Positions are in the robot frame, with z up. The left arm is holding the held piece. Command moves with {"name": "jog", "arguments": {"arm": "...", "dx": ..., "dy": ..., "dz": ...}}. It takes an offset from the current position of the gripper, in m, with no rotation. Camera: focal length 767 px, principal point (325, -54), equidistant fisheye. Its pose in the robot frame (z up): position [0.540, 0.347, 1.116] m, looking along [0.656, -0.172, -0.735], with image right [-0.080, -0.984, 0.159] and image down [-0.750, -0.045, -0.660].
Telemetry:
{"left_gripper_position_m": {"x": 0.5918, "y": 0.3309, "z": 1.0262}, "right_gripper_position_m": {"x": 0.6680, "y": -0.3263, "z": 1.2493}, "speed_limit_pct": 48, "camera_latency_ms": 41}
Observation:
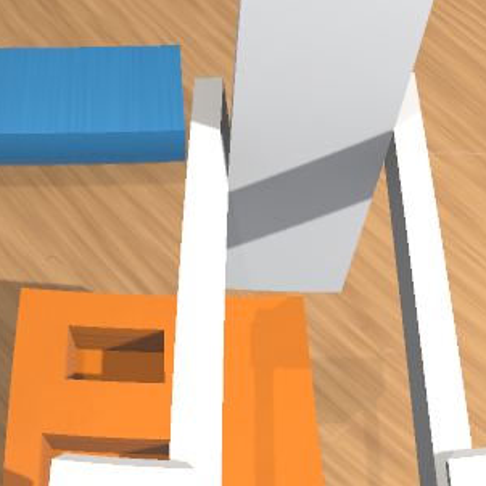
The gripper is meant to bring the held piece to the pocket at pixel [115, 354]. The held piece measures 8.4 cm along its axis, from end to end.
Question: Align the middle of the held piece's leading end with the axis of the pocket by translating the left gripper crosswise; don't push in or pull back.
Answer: {"name": "jog", "arguments": {"arm": "left", "dx": 0.0022, "dy": 0.0321, "dz": -0.0004}}
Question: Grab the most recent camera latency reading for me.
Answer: 41 ms
